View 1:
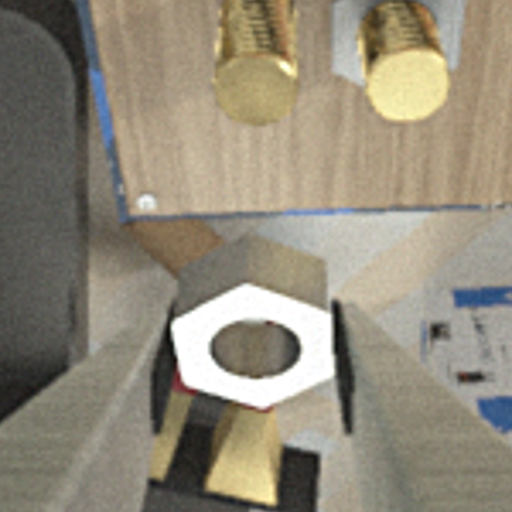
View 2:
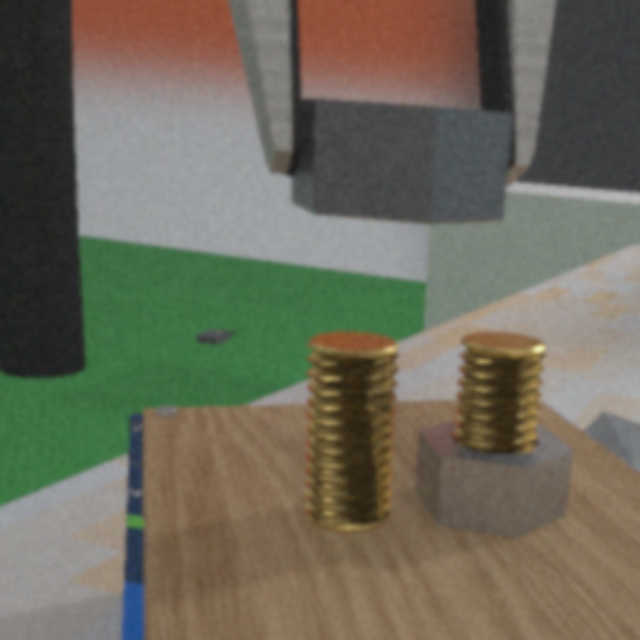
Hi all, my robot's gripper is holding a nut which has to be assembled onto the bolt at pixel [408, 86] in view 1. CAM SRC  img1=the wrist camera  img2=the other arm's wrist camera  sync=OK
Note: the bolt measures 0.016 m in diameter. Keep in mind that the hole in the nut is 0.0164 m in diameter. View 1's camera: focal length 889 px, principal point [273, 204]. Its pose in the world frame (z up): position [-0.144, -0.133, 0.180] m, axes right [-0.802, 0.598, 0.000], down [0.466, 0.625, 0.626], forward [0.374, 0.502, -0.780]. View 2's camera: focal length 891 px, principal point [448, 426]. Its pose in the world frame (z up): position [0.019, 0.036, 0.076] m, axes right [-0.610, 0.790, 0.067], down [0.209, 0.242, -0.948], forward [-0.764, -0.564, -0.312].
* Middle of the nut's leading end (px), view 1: [256, 293]
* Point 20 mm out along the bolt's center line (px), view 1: [423, 150]
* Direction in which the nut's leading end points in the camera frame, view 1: [0.00, -0.63, 0.78]
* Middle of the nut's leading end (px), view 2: [395, 212]
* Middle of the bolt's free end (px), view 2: [503, 340]
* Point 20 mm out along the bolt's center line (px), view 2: [513, 228]
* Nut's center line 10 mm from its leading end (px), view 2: [398, 135]
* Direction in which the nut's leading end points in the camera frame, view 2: [-0.07, 0.95, 0.31]
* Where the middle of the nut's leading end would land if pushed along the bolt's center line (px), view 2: [387, 384]
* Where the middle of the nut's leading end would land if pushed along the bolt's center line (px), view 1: [258, 208]

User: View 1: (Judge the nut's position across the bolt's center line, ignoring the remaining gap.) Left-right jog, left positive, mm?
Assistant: -30.5 mm

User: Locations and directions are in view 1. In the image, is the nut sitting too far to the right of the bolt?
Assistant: No

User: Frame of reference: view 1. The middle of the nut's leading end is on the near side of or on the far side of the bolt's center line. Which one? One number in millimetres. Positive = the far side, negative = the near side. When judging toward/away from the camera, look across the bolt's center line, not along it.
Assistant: +25.2

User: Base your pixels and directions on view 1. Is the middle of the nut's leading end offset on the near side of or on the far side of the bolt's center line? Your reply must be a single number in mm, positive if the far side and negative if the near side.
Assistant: +25.2
